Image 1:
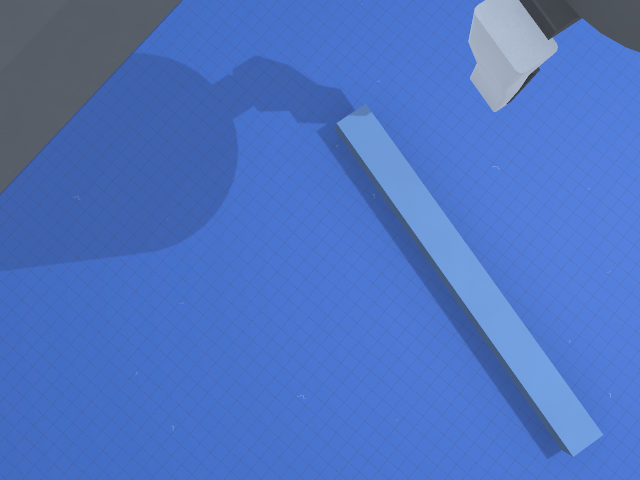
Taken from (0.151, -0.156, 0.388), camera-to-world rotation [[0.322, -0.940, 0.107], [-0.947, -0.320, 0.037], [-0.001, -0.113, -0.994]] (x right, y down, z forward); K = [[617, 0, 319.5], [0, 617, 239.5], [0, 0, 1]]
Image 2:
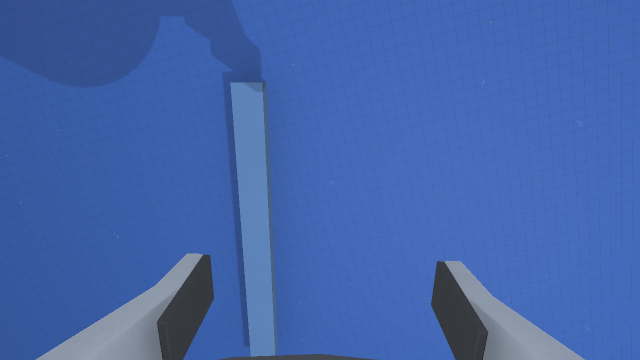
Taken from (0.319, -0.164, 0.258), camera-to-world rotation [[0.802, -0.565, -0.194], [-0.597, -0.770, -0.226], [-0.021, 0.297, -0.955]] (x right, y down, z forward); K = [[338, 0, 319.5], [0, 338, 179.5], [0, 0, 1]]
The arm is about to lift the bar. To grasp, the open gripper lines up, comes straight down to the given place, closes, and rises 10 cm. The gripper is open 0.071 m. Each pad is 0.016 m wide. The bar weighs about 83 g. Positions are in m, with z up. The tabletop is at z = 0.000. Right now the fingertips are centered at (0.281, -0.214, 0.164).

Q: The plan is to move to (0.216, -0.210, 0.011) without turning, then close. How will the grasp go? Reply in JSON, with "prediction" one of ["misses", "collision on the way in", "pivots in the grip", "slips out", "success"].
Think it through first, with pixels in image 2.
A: Open fingertips: (211, 204) and (301, 206)
Their height above the table: 0.011 m
Way in: clear.
The fingers overlap it by 0.007 m from their tips.
Width at the pads: 0.021 m
Once gripped, the pads press on it head-on.
Weight: about 83 g
Center of mass: (258, 236), 0.028 m horizontally from the middle of where it's gripped
The pads can hold that.
Answer: {"prediction": "success"}

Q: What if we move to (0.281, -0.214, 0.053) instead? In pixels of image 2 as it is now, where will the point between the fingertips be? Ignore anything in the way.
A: (325, 178)

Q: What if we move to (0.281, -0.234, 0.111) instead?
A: (349, 247)

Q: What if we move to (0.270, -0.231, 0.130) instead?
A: (327, 274)

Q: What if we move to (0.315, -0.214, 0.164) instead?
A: (414, 221)

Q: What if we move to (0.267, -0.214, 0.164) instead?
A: (288, 301)

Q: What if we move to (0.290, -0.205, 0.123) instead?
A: (329, 198)

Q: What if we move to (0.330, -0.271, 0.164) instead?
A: (545, 326)
